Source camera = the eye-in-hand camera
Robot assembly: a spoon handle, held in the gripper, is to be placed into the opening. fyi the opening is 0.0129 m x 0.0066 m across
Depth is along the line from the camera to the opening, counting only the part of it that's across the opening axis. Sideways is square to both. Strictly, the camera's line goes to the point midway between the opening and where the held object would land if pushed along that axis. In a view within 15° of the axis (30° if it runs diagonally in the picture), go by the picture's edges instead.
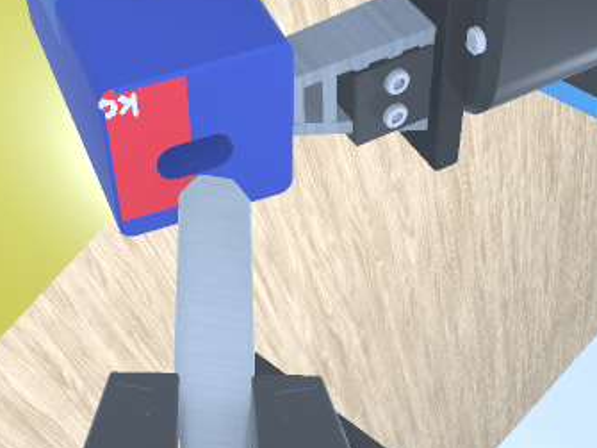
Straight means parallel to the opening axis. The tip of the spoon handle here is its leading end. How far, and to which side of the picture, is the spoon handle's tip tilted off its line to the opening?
18° to the right

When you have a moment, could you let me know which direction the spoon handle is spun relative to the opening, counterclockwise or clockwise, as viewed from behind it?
Clockwise

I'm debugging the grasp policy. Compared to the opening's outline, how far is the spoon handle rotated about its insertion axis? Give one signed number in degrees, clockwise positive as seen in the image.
16°

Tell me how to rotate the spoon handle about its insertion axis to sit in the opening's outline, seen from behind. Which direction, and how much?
Counterclockwise, 16 degrees

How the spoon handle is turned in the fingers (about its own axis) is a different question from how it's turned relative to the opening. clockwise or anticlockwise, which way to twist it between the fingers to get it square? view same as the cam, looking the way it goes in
anticlockwise

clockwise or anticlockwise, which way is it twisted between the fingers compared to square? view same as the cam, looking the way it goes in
clockwise

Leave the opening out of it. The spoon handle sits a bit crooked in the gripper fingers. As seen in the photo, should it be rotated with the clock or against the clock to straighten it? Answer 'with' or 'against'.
against

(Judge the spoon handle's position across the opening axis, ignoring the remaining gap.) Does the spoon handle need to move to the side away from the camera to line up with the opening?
Yes

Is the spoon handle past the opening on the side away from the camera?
No
